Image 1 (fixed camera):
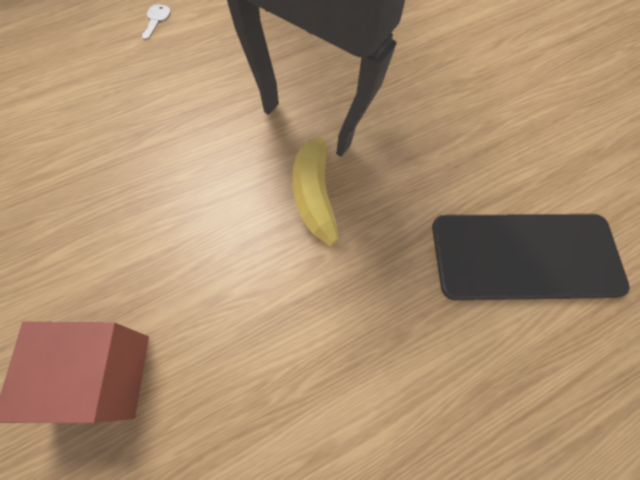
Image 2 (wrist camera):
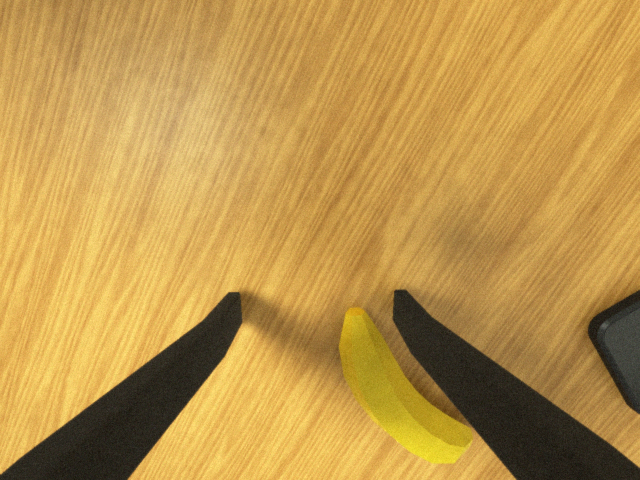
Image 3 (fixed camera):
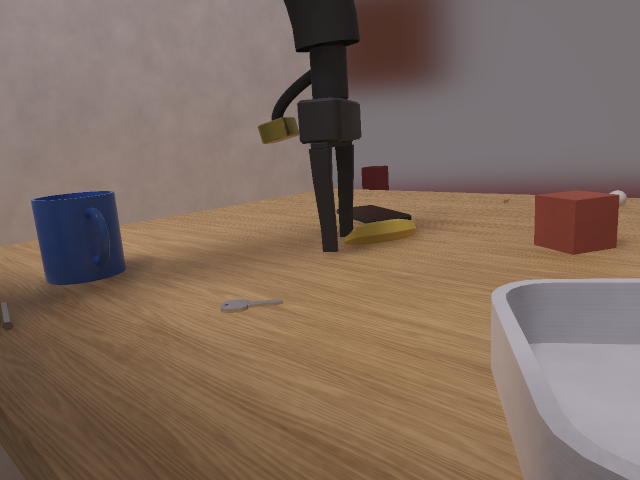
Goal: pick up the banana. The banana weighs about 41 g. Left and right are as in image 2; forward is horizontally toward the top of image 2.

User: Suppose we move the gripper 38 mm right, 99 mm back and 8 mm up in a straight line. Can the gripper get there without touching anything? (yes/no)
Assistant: no
